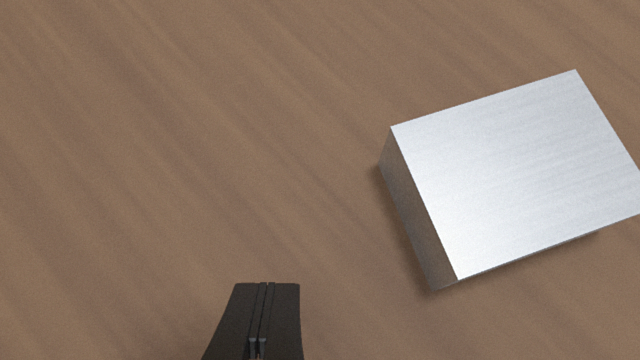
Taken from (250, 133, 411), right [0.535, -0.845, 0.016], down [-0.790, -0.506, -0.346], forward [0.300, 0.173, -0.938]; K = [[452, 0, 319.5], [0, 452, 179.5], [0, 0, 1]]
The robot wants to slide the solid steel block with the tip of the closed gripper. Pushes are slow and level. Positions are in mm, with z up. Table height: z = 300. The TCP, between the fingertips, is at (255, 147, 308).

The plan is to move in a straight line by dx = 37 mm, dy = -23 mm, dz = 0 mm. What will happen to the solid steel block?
It slides along with almost no turn.

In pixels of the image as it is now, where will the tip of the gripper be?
(436, 207)

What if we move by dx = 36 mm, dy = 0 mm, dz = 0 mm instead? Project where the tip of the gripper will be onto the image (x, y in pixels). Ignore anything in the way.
(351, 162)

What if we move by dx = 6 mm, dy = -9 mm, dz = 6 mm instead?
(315, 286)

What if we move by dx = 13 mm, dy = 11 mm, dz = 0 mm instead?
(261, 214)

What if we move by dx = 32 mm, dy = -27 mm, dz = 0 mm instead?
(440, 236)
